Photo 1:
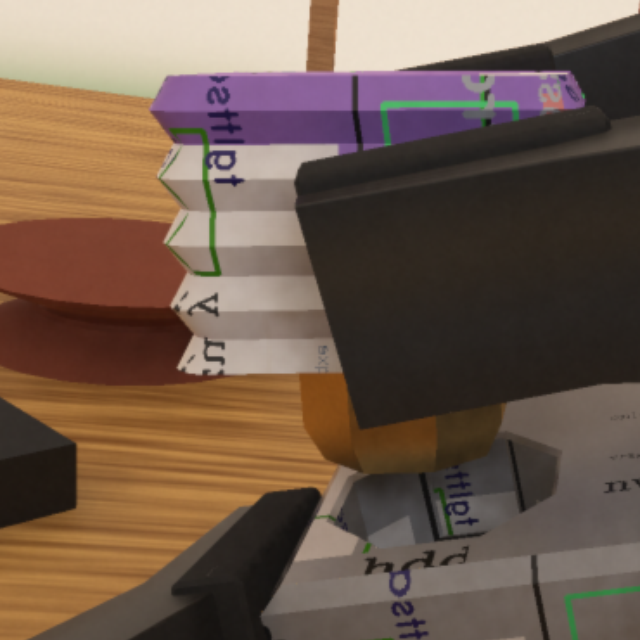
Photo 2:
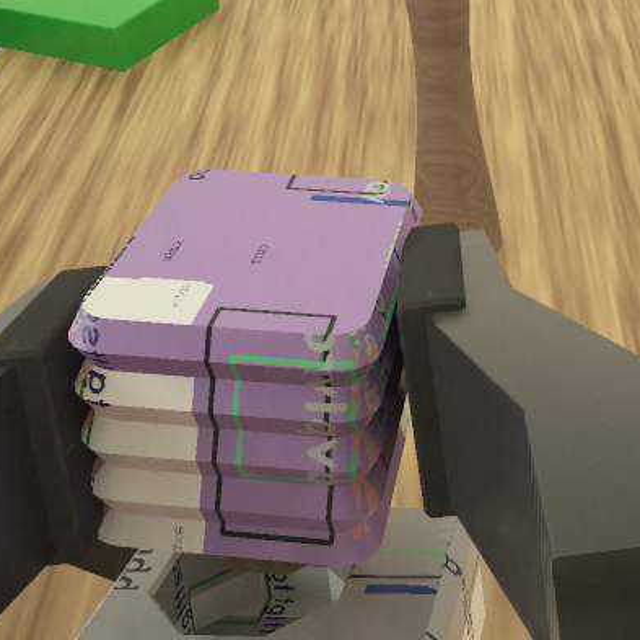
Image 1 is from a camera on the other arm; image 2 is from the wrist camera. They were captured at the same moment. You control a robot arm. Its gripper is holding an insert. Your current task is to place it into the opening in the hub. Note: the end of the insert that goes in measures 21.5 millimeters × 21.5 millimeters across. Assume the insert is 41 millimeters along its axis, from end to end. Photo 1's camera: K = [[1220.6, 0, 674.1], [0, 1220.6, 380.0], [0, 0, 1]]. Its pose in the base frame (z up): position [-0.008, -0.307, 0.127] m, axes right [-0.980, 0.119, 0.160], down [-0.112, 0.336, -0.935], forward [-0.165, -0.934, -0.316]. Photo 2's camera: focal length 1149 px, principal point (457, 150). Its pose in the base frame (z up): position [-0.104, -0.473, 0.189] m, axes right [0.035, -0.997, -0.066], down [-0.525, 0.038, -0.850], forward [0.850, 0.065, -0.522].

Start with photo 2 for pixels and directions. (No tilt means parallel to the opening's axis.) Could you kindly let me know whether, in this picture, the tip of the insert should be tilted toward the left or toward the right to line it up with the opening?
The tip should be tilted toward the right.

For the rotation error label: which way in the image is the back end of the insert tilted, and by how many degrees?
Right, 4.6°

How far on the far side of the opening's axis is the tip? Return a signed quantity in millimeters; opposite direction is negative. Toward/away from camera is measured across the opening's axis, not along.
+2.6

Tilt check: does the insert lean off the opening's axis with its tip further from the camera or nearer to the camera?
Further
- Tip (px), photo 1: (411, 447)
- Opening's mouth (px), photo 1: (447, 484)
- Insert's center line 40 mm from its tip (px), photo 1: (389, 86)
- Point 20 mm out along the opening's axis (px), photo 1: (411, 320)
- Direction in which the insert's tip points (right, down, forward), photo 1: [0.00, 0.97, 0.26]
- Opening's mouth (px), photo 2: (256, 569)
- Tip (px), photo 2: (276, 523)
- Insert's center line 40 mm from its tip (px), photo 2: (263, 251)
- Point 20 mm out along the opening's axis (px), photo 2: (234, 428)
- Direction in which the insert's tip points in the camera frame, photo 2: [-0.02, 0.92, 0.39]
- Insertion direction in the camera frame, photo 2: [0.10, 0.96, 0.25]
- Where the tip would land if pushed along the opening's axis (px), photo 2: (280, 552)
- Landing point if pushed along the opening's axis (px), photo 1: (418, 480)
